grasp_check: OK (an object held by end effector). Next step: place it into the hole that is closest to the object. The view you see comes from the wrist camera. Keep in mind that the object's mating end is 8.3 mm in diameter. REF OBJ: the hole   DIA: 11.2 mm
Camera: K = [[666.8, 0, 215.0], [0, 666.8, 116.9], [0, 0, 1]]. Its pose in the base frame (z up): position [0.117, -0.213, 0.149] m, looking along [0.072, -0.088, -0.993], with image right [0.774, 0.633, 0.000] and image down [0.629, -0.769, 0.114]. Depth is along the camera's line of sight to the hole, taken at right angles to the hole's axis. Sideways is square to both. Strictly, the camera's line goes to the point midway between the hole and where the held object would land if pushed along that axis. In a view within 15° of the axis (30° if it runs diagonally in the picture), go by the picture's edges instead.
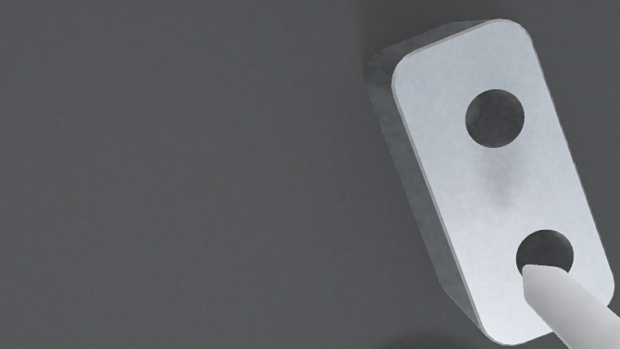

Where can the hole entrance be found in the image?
(544, 257)
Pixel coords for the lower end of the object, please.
(528, 269)
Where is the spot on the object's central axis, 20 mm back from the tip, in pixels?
(589, 328)
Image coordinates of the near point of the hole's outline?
(521, 241)
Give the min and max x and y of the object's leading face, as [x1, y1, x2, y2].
[522, 264, 533, 275]
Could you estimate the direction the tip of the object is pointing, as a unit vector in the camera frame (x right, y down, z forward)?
[0.00, -0.22, 0.98]
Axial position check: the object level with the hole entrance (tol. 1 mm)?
no
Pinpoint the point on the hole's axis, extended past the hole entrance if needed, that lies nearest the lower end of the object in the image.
(571, 275)
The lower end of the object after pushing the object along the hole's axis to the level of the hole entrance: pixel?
(504, 252)
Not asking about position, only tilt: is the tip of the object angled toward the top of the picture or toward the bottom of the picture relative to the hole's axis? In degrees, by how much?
up, 4.9°
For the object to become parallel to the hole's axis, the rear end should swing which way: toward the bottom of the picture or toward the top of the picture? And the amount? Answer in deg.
up, 4.9°
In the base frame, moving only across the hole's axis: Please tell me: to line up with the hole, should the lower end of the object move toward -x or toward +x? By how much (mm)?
+x, 6.7 mm
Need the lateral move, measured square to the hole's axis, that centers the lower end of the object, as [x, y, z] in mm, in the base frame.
[6.7, 4.2, 0.0]
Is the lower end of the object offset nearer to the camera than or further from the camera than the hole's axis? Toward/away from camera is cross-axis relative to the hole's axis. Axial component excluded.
nearer
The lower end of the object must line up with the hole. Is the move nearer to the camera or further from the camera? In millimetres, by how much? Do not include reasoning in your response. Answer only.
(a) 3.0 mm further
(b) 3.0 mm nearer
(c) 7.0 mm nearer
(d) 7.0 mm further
d
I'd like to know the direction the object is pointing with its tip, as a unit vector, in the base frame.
[-0.06, 0.08, -0.99]
